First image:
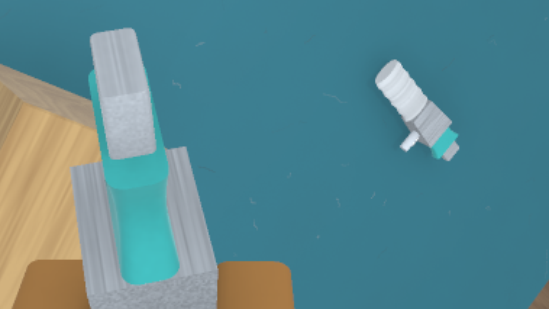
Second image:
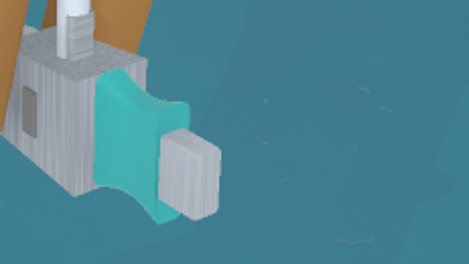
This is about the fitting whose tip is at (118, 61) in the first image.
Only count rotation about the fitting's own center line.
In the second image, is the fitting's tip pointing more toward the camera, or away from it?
toward

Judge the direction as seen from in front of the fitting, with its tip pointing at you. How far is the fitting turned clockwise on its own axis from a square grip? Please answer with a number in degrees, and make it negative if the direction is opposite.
-15

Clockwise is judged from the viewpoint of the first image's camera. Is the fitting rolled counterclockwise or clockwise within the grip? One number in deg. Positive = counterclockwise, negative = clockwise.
15

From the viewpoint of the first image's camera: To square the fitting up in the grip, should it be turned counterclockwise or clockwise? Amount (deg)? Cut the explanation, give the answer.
clockwise, 15°

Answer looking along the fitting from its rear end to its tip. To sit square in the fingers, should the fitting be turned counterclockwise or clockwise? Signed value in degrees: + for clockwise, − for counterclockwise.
-15
